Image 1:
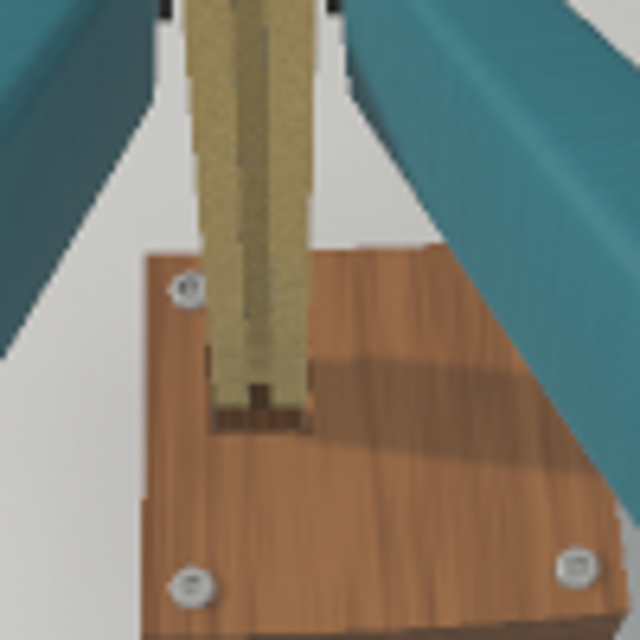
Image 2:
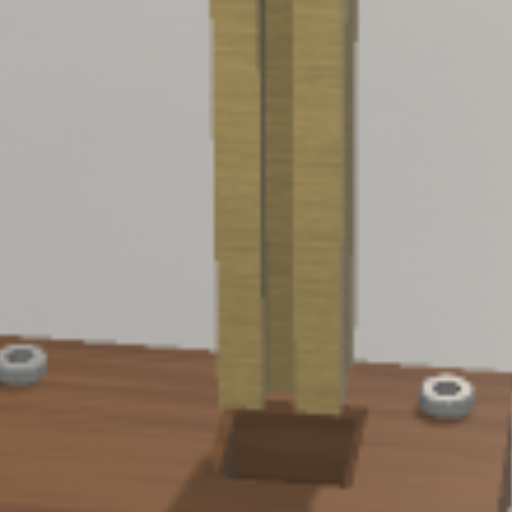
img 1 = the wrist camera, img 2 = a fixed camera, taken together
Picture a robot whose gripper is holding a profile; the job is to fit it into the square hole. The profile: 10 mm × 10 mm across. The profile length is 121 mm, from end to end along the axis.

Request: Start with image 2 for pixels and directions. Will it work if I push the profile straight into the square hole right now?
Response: Yes. It's lined up and straight, so guide it straight in.

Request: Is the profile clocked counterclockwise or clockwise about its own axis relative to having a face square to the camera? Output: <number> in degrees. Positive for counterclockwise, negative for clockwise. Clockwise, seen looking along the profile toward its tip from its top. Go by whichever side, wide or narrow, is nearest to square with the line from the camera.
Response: -8.1
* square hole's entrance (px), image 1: (259, 387)
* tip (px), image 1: (259, 366)
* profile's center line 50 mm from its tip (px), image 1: (253, 147)
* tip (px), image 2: (287, 378)
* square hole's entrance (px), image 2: (287, 441)
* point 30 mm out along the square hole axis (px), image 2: (285, 124)
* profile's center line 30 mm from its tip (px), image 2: (285, 52)
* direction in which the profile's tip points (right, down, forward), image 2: [0.05, 0.87, 0.49]
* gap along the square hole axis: 6.3 mm
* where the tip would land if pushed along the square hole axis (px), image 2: (287, 441)
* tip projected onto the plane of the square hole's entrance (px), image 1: (259, 387)
